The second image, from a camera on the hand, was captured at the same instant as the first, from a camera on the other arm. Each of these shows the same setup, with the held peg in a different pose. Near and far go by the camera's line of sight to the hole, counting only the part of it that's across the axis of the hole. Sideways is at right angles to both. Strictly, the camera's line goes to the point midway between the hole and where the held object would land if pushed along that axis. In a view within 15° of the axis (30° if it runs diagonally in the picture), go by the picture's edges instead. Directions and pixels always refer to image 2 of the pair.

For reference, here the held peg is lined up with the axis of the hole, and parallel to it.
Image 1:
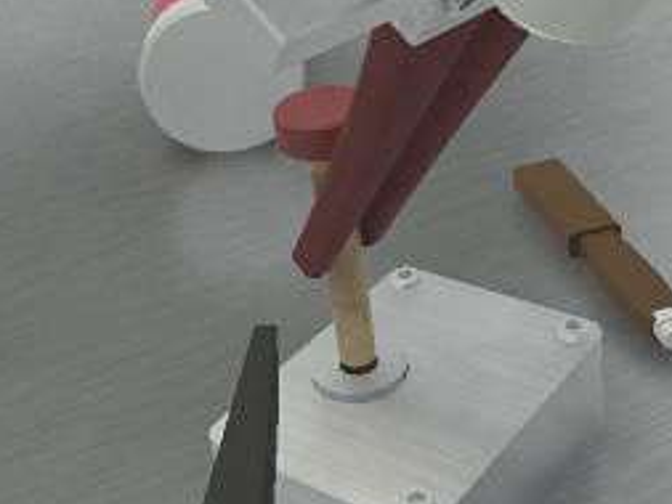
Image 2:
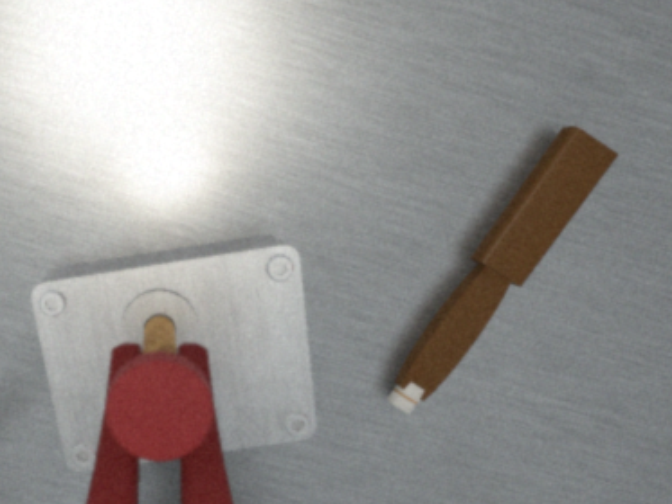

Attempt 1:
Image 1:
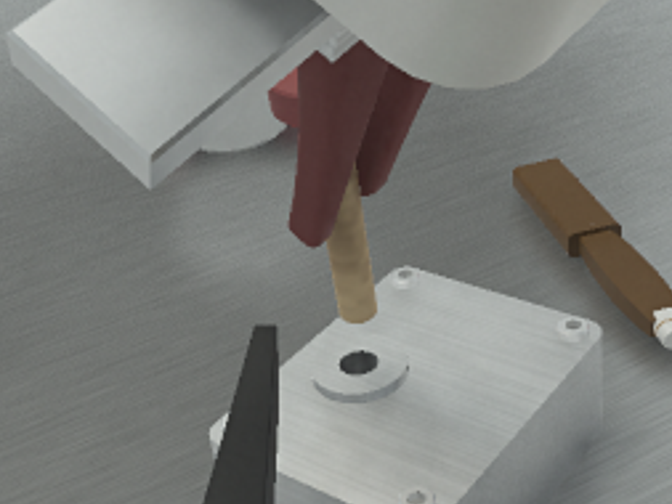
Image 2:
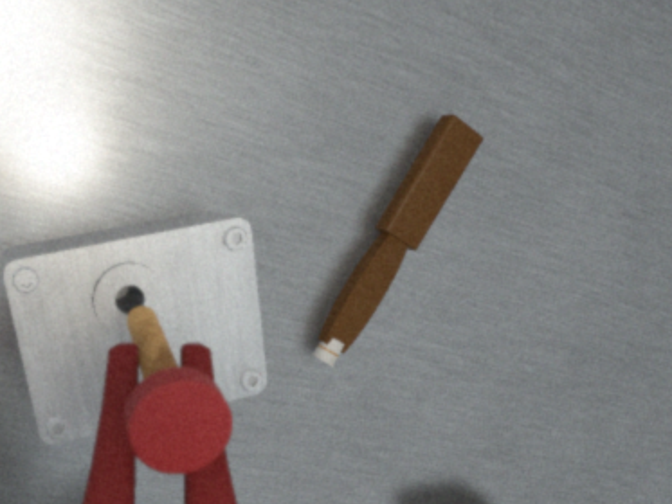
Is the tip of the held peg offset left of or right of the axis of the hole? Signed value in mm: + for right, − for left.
-0.1
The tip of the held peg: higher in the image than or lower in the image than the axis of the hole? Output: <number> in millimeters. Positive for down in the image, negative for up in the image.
2.3
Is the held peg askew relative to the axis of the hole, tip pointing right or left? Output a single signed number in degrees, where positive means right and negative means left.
6
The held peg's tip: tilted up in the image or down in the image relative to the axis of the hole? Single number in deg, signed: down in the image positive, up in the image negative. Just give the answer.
-6
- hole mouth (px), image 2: [130, 300]

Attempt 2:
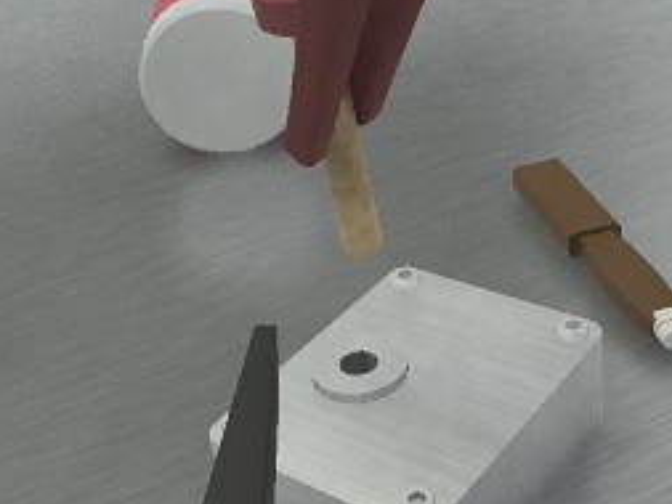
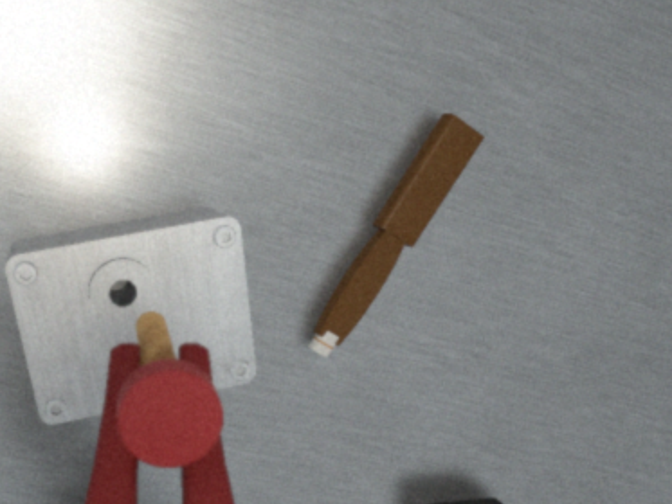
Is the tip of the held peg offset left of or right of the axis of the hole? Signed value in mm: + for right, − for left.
2.5
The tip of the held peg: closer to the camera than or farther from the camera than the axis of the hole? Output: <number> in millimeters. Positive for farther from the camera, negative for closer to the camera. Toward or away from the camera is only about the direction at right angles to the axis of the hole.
3.5
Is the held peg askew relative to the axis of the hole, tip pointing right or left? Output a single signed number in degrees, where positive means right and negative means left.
5
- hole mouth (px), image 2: [123, 293]

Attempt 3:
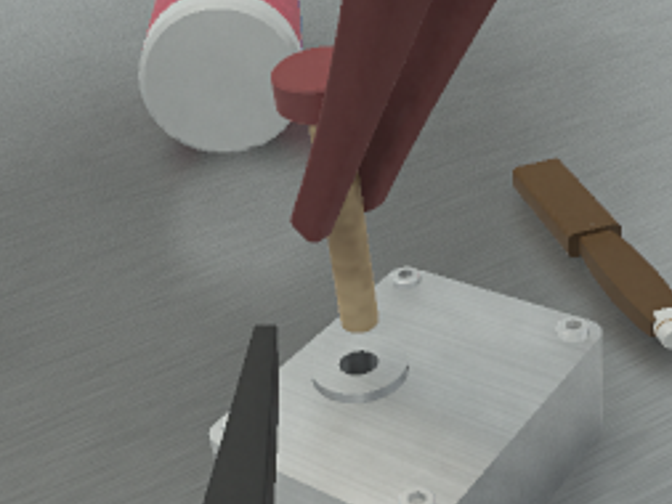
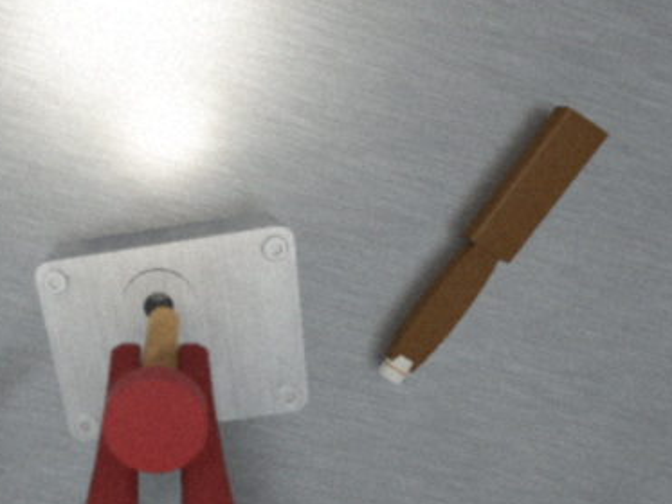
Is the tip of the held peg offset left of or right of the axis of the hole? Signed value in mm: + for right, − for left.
1.2
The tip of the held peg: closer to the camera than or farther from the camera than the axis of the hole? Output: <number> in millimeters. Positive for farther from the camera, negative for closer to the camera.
0.8
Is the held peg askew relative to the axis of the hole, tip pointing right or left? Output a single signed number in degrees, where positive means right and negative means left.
2
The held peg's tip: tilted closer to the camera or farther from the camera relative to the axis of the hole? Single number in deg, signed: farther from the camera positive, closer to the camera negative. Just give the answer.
-1
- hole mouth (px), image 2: [158, 307]
